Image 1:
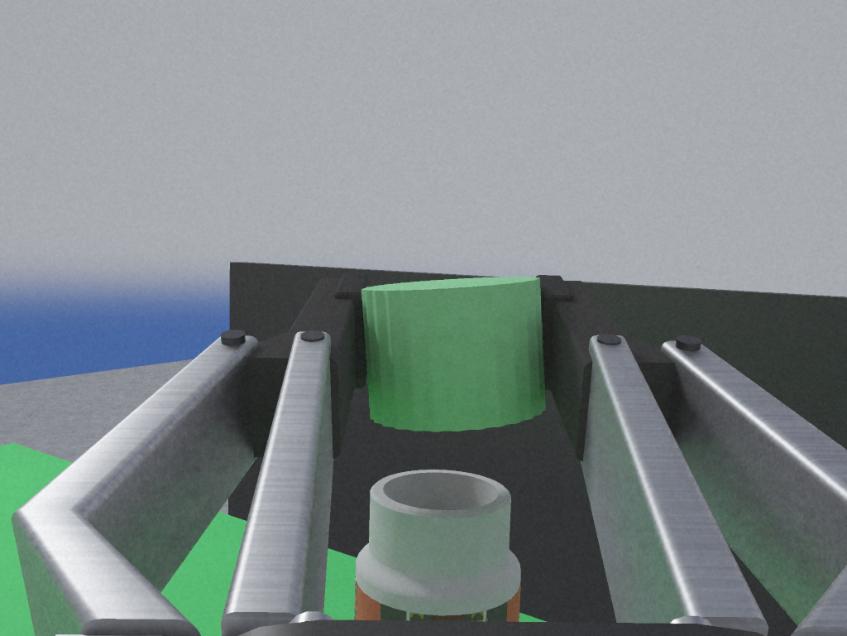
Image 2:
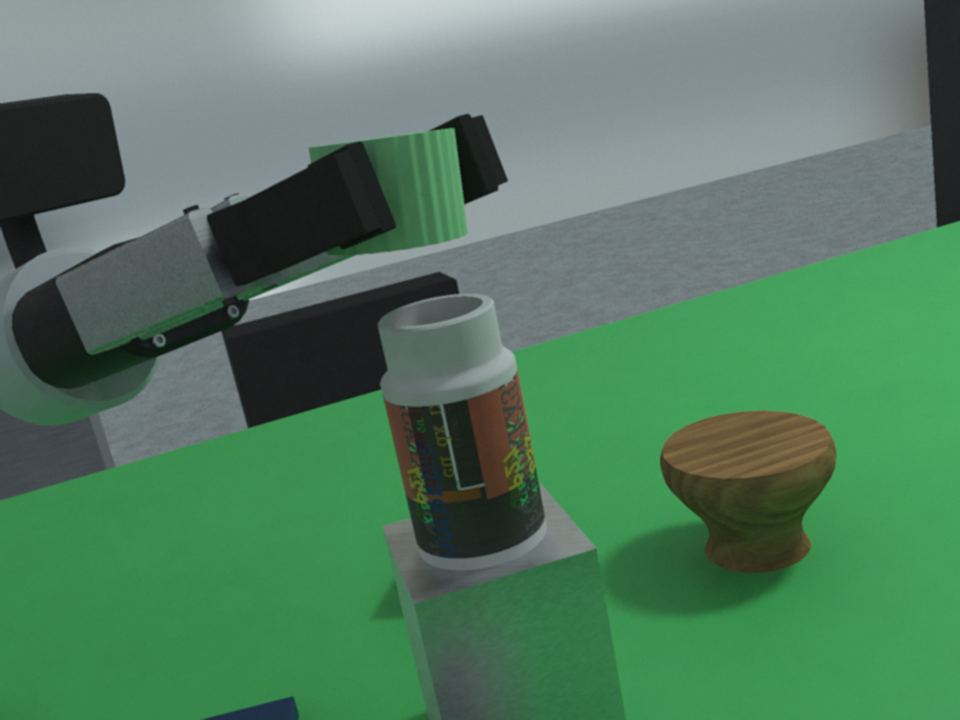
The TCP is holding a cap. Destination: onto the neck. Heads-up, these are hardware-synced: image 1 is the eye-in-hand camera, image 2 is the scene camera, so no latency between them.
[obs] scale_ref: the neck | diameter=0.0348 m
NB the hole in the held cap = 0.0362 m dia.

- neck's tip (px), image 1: (440, 489)
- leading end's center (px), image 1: (457, 409)
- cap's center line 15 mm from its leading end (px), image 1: (453, 346)
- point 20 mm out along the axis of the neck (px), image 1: (443, 410)
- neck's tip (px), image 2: (435, 310)
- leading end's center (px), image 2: (397, 242)
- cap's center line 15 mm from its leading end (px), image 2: (389, 190)
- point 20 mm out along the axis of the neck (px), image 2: (421, 244)
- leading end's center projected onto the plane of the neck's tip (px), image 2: (412, 314)
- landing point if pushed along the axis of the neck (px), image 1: (454, 498)

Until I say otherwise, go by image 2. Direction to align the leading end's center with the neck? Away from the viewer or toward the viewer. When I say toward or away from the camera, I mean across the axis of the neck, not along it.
toward

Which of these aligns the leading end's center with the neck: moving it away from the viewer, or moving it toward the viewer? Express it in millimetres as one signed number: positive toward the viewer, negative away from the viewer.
1.8

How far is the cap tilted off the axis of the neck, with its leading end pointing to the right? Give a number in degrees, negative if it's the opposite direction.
-4

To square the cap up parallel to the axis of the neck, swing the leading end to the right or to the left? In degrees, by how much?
4 deg right

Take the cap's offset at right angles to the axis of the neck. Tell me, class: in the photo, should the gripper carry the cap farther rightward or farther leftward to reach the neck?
It should carry it farther rightward.

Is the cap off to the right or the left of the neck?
It's off to the left.

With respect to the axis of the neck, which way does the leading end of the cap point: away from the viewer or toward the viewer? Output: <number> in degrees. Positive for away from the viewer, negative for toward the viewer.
-4

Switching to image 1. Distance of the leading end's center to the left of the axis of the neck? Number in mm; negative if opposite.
-3.4
